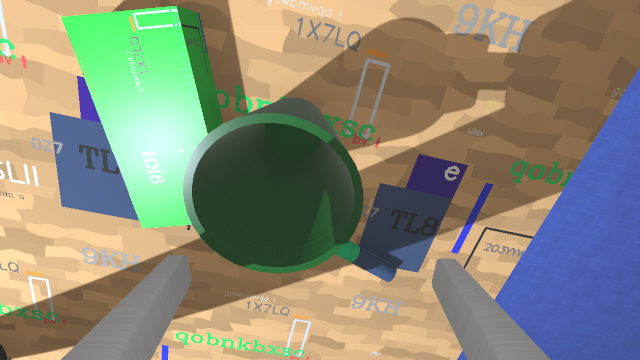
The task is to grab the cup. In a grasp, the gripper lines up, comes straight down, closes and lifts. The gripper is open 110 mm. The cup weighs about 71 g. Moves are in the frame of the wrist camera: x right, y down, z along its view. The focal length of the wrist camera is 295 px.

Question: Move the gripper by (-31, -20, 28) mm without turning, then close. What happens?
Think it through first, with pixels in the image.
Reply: Open fingertips: (156, 215) and (358, 218)
Their height above the table: 78 mm
Way in: clear.
The fingers overlap it by 35 mm from their tips.
They meet a corner or a slope.
That's too steep for friction to hold.
Answer: It slips out as the fingers close.
